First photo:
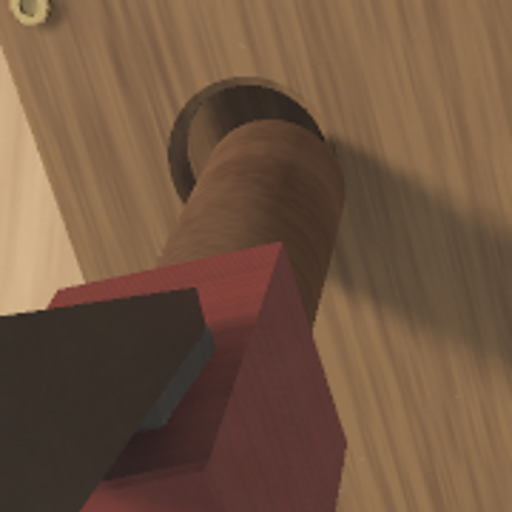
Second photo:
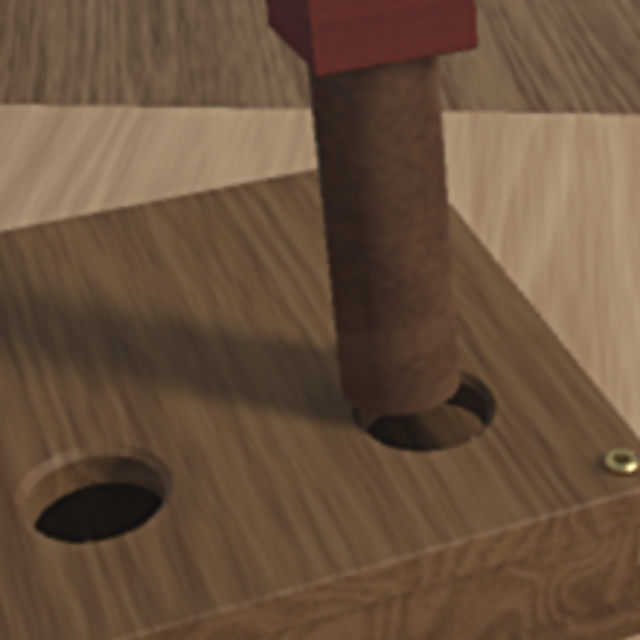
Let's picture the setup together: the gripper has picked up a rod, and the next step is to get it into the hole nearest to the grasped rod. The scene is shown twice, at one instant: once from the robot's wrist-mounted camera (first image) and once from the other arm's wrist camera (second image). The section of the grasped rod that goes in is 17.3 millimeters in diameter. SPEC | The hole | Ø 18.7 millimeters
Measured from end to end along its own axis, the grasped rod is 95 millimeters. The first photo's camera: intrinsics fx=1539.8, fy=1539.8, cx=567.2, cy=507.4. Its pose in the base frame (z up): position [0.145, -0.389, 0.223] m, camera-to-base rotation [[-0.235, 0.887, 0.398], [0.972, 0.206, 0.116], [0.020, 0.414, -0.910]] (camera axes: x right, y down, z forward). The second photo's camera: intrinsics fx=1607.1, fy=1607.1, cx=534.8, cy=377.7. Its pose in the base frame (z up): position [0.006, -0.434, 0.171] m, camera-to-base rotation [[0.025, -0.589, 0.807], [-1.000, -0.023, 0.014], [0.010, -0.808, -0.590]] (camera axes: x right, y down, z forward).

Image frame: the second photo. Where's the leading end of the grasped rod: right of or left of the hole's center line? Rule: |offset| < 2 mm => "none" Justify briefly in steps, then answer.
Tip at (400, 383), hole at (424, 407)
Gap along the axis ≈ 2.8 mm
Pushed straight in, it lands at (401, 399)
Its miss has a component of 23.0 px left
Scale that way ≈ 6.84 px/mm
Offset = 23.0 / 6.84 = 3.4 mm
So: left

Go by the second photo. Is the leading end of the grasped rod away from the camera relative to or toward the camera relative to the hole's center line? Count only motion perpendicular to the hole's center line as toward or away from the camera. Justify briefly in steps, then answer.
The second photo: tip at (400, 383), hole at (424, 407)
The first photo: tip at (275, 188), hole at (253, 162)
Let g be the gap along the axis, d the offset away from the second photo's camera, and s the offset to the right in the second photo
s ≈ -3.4 mm
In the second photo it looks 3.5 mm out along the axis: 0.8 g + 0.6 d + 0.01 s = 3.5
In the first photo it looks 0.7 mm out along the axis: 0.27 g + 0.8 d + 0.54 s = 0.7
Solving: g = 2.7 mm, d = 2.2 mm
So: away

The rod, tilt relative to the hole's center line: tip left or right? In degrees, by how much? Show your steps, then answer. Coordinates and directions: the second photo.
Tip at (400, 383)
50 mm back along its center line: (372, 54)
If it were straight, that would be at (385, 68)
The difference has a component of 12.5 px left
At about 7.78 px/mm, that's 12.5 / 7.78 = 1.6 mm
Its tail end leans asin(1.6 / 50) = 2° that way, so its tip points right
So: 2 degrees right

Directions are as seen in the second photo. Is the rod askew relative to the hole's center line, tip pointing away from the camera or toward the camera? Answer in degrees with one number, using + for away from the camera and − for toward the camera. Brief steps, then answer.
If it were straight, the rod would be seen about 54° from end-on
It's seen about 59° from end-on
Its tail end leans 59 - 54 = 5° away from the camera, so its tip points toward the camera
So: -5
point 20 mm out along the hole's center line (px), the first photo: (223, 199)
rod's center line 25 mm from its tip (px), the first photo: (247, 262)
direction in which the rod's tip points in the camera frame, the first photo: [-0.04, -0.51, 0.86]
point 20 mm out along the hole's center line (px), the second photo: (420, 292)
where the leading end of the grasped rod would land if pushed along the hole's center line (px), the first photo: (279, 183)
